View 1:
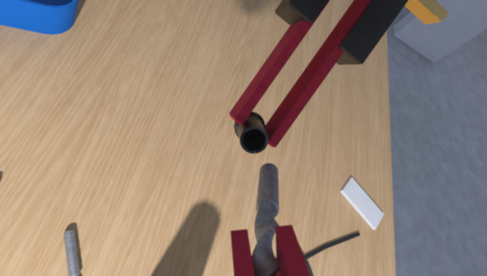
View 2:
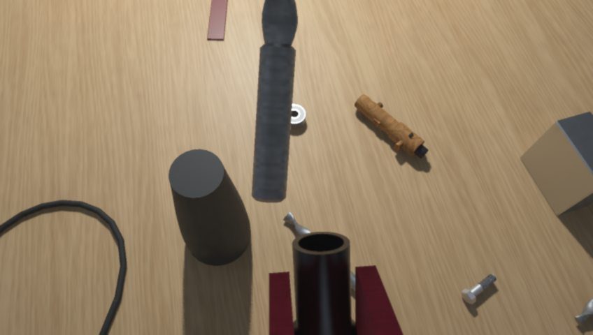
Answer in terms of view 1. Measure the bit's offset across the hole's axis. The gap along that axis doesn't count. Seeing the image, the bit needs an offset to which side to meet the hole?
The left
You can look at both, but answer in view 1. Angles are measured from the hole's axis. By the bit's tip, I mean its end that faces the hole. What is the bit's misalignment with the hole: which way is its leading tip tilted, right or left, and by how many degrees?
Right, 9 degrees
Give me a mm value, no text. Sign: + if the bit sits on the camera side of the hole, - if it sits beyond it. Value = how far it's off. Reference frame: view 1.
-13.6
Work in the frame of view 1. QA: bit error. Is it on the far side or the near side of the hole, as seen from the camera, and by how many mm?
Far side, 13.6 mm
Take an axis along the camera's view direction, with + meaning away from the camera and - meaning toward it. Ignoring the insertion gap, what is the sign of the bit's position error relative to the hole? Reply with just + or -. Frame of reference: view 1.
+
